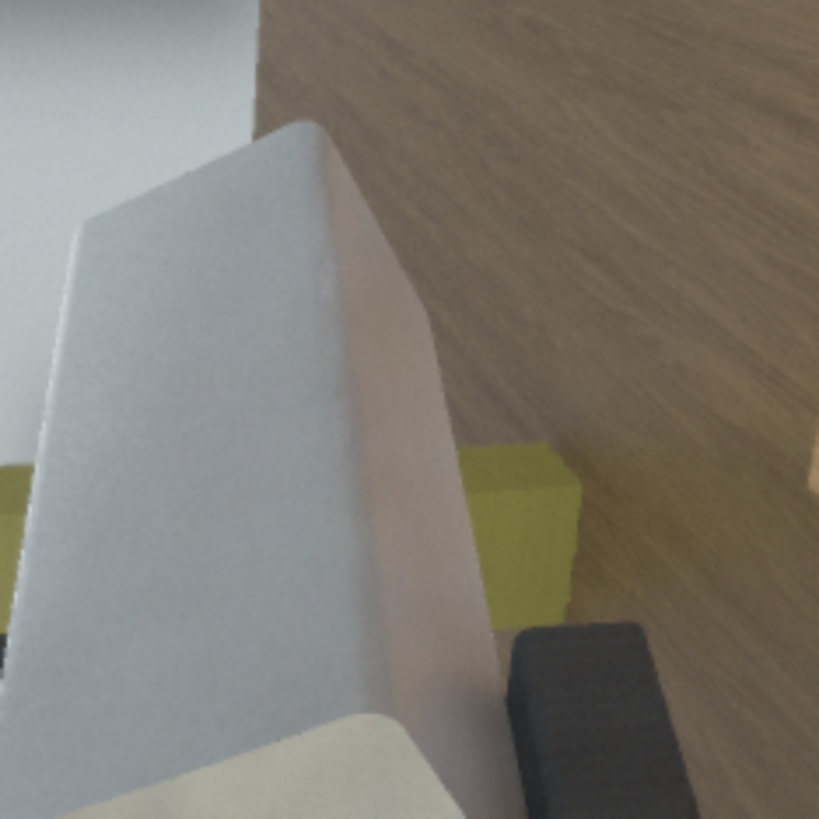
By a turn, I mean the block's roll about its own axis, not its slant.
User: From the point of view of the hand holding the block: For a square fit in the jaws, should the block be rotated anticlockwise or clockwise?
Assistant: Clockwise
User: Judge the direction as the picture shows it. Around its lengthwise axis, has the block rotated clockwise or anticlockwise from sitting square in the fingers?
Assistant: Anticlockwise
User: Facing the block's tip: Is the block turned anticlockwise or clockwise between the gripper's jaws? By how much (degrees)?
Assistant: Clockwise, 27 degrees
